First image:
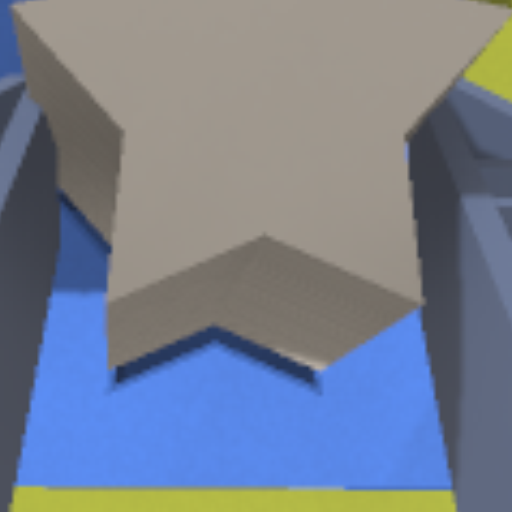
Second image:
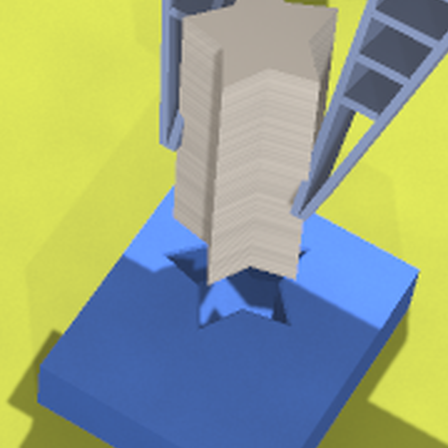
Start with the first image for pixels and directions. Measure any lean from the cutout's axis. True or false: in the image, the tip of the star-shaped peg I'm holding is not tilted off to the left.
False

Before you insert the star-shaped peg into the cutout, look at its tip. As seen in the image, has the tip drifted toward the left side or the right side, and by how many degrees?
The left side, 3 degrees
